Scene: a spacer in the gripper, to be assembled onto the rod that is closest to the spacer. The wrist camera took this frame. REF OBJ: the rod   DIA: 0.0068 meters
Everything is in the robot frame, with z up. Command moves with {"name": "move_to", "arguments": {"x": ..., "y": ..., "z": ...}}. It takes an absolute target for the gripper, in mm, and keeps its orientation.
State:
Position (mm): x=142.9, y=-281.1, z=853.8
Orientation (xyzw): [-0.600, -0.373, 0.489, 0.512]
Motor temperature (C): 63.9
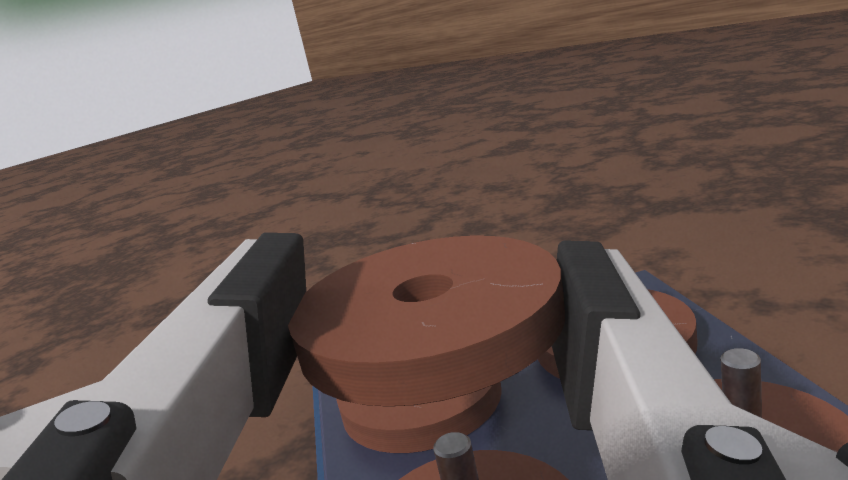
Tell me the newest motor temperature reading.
63.9 C
